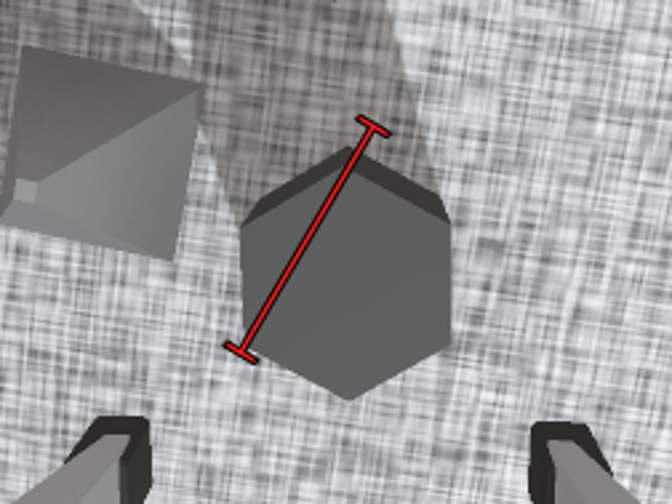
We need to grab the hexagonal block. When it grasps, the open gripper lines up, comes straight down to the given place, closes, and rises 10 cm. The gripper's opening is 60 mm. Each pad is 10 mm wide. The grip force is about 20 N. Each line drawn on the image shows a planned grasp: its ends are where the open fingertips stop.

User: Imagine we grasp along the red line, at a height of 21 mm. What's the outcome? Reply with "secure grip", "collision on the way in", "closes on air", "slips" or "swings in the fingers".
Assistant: secure grip
